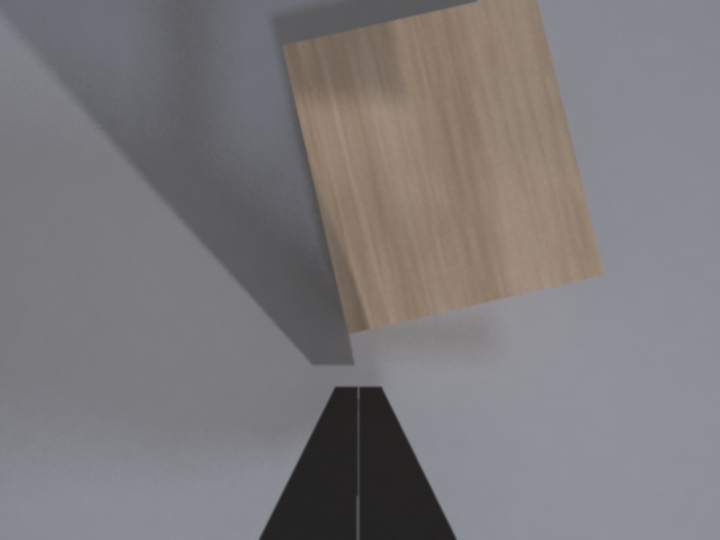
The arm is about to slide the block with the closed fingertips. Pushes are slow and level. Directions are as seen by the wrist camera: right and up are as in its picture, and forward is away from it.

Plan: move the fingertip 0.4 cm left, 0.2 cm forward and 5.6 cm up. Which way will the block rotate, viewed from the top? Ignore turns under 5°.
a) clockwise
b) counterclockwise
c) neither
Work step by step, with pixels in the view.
The push goes from [358, 406] to [343, 208].
In the view, it goes mostly up.
The center of mass is at [432, 175]. Projected to the push's height, it's at [429, 179].
The push's line passes left of the center of mass.
Pushing up, left of the center of mass, turns it clockwise.
Answer: a

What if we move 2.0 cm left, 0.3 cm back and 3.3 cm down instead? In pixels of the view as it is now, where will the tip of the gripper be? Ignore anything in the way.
[284, 530]

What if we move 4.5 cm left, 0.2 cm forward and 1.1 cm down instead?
[200, 443]
